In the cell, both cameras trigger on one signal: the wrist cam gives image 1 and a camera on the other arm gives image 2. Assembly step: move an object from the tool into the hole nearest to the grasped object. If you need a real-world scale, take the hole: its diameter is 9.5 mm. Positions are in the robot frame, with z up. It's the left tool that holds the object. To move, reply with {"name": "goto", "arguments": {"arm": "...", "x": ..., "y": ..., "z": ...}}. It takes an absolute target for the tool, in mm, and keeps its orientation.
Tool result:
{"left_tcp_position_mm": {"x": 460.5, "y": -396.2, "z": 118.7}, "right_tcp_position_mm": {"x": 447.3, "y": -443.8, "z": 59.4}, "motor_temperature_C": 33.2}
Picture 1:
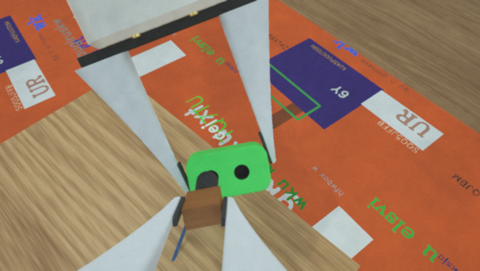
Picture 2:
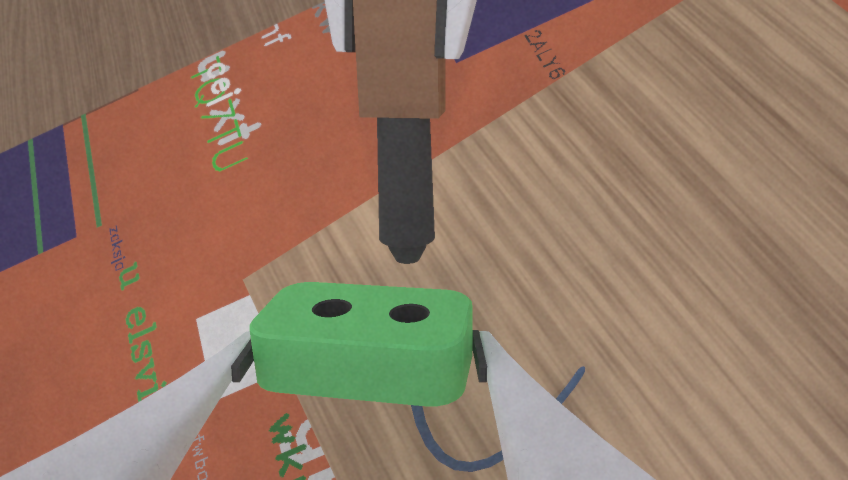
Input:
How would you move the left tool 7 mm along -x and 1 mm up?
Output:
{"name": "goto", "arguments": {"arm": "left", "x": 453.5, "y": -396.2, "z": 119.7}}
